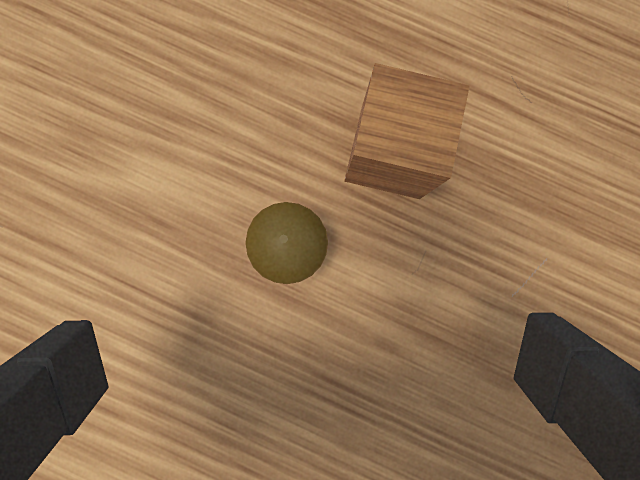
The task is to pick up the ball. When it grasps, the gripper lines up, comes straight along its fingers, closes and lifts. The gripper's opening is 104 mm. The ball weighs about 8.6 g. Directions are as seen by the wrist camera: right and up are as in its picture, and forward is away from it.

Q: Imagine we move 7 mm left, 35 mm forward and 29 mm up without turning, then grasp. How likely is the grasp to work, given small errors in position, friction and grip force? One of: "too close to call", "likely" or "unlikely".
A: too close to call

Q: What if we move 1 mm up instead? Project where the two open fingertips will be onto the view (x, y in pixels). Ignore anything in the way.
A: (100, 349) and (517, 341)

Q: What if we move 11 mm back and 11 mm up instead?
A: (67, 320) and (549, 311)
